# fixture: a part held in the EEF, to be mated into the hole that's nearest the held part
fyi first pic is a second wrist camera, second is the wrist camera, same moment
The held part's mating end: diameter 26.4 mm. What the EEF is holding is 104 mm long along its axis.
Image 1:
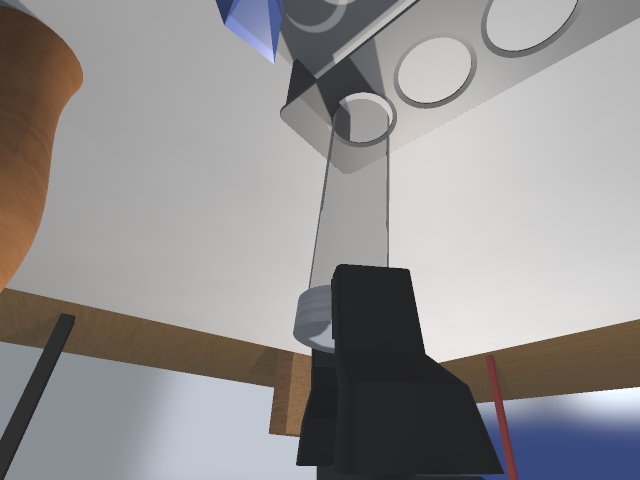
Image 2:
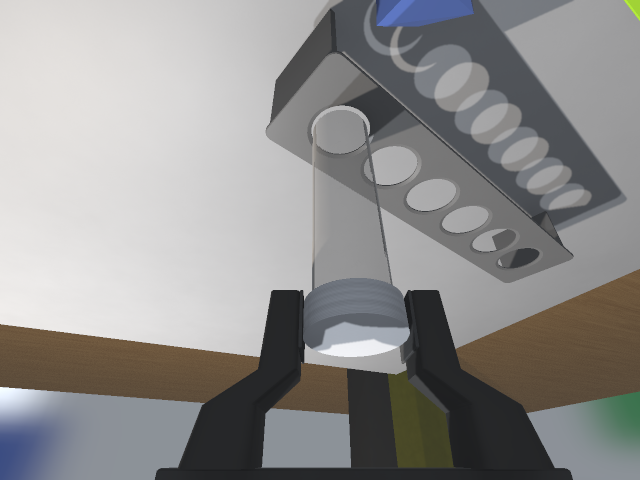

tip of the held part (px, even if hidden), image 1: [361, 122]
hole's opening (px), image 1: [361, 120]
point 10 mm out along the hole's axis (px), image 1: [361, 135]
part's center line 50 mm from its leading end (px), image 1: [354, 204]
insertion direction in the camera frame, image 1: [0.06, -0.84, 0.54]
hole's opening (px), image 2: [340, 132]
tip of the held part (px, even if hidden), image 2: [340, 133]
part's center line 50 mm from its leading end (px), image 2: [345, 207]
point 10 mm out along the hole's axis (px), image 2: [341, 146]
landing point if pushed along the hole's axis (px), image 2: [339, 132]
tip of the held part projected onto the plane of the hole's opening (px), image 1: [361, 121]
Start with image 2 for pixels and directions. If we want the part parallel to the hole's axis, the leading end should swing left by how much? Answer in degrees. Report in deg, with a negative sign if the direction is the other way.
-1
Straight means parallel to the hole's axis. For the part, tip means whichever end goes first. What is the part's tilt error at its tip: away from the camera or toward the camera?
The tip is off by 3° away from the camera.
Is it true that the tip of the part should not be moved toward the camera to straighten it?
No
